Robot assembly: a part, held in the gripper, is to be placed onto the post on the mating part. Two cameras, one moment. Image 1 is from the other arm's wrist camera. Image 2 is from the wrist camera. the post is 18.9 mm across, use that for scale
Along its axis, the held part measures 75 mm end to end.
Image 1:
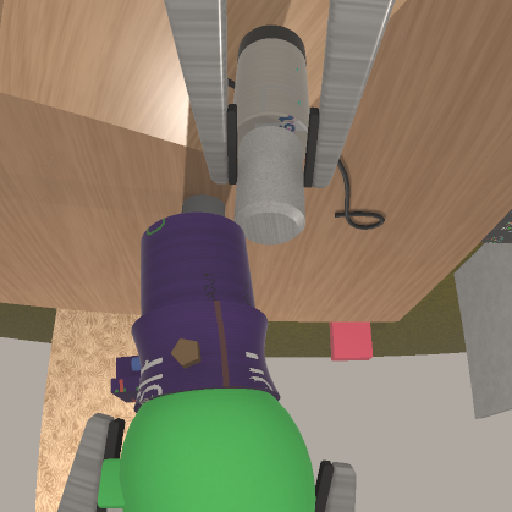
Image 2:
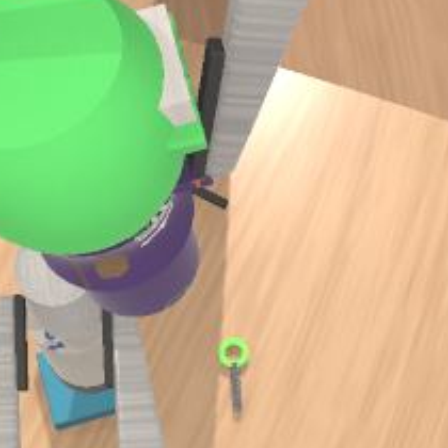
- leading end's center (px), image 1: [193, 242]
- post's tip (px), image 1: [269, 229]
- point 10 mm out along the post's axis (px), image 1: [269, 262]
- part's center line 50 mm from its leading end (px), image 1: [211, 447]
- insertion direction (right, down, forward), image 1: [0.01, -0.80, 0.60]
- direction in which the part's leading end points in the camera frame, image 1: [-0.15, -0.80, 0.58]
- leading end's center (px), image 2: [138, 258]
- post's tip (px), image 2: [53, 262]
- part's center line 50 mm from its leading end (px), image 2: [73, 146]
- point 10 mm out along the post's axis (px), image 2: [46, 245]
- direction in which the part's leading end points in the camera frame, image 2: [0.29, 0.42, 0.86]
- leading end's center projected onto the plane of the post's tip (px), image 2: [140, 269]
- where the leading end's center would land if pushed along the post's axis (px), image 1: [195, 221]

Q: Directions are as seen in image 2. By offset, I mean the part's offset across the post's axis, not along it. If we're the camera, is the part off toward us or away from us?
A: toward us

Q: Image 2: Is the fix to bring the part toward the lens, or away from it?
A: Away from the lens, 7.0 mm.

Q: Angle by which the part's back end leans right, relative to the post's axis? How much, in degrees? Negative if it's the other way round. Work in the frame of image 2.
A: -8.7

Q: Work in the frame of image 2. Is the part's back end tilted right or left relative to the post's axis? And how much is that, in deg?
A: left, 8.7 degrees

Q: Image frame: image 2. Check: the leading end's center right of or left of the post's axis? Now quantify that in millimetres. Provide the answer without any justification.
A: right, 18.0 mm

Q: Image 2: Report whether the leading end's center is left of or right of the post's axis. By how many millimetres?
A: right, 18.0 mm

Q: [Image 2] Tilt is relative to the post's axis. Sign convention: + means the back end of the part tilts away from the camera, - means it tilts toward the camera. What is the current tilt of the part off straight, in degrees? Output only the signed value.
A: +2.4

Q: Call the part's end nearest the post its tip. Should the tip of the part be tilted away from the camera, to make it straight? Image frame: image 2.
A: Yes
